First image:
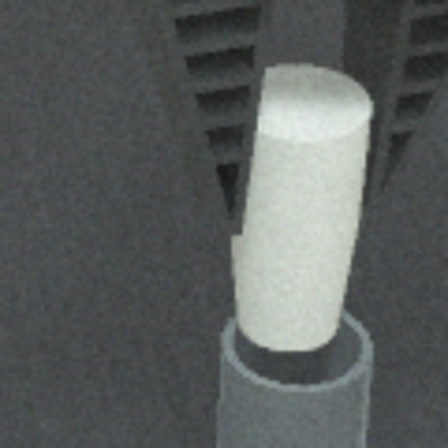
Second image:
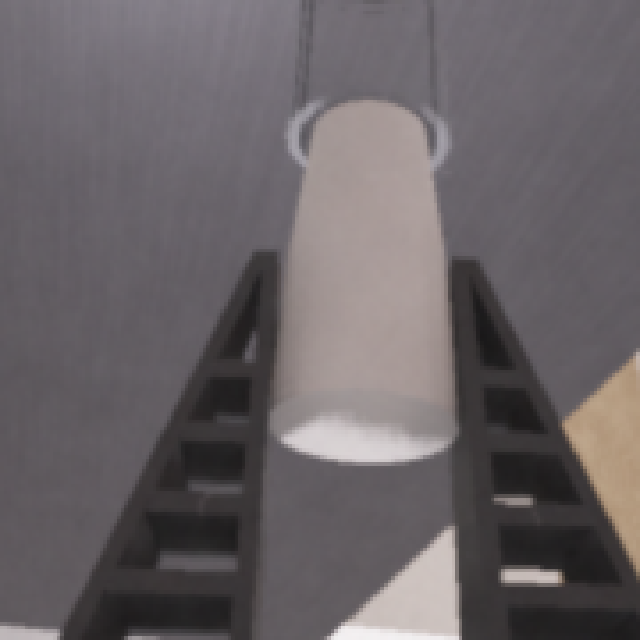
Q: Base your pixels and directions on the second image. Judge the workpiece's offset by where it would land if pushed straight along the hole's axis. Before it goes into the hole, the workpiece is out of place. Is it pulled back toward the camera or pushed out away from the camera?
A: Pulled back
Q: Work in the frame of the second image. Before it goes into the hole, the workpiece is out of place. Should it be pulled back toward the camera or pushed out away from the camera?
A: Pushed out
